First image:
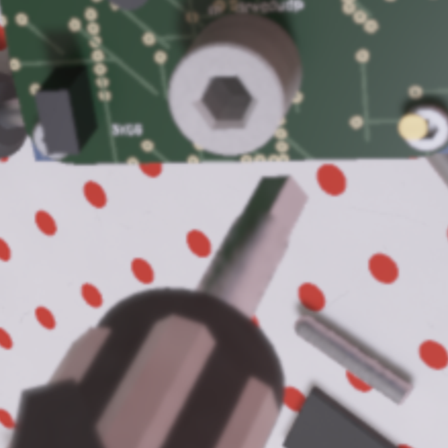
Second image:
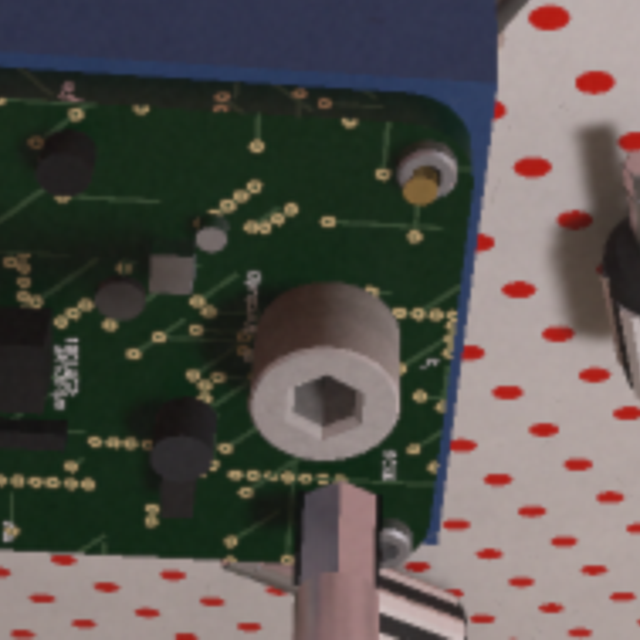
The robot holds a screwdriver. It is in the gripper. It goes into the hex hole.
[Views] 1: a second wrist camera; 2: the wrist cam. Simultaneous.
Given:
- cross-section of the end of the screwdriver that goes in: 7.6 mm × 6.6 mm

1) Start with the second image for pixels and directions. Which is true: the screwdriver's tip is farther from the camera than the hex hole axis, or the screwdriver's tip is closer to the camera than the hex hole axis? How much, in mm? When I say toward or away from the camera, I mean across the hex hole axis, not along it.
closer, 14.7 mm
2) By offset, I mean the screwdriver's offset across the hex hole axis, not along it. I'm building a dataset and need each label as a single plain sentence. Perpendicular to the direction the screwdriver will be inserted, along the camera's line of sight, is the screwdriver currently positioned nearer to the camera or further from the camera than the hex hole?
It is positioned nearer to the camera.
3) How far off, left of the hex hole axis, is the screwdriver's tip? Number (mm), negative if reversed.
-1.9
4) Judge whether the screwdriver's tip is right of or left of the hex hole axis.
right
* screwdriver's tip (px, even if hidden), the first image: [280, 197]
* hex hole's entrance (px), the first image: [224, 101]
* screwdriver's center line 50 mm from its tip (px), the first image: [156, 429]
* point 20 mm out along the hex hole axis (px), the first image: [181, 169]
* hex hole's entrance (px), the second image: [324, 407]
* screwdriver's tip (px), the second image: [339, 505]
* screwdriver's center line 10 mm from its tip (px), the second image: [336, 601]
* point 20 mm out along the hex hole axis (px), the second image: [316, 567]
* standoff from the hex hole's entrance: 25.1 mm
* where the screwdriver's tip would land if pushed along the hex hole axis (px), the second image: [346, 305]
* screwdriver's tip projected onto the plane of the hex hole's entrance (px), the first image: [329, 106]
